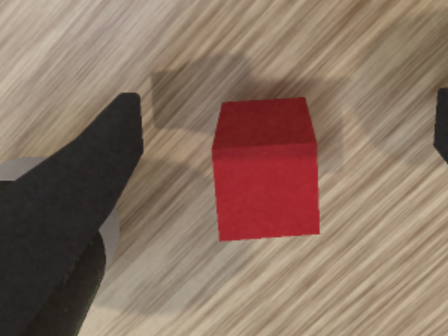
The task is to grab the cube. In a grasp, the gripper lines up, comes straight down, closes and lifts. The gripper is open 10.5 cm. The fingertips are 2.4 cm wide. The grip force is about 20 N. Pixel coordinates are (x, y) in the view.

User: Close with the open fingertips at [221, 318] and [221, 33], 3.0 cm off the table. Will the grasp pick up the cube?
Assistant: Yes
